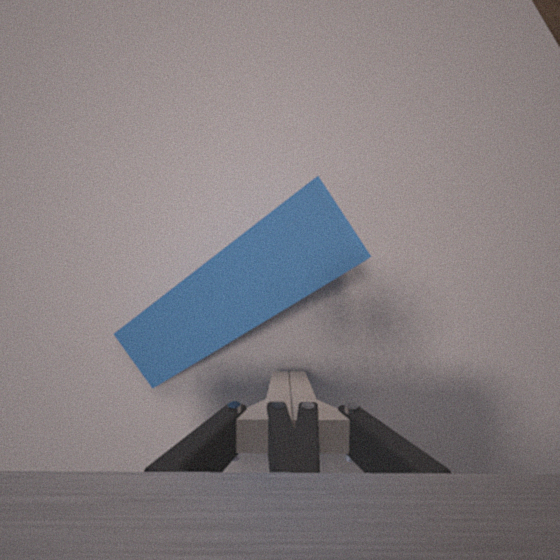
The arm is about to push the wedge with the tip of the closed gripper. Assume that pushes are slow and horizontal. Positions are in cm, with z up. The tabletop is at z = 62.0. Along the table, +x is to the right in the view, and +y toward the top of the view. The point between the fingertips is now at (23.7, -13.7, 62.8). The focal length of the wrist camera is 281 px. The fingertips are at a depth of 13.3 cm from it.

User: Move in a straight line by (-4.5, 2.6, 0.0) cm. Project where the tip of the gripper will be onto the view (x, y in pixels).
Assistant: (192, 330)

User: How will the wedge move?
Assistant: It slides, and turns clockwise by about 20° (seen from above).

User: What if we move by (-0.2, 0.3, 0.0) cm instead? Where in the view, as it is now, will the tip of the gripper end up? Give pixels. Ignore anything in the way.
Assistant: (284, 377)
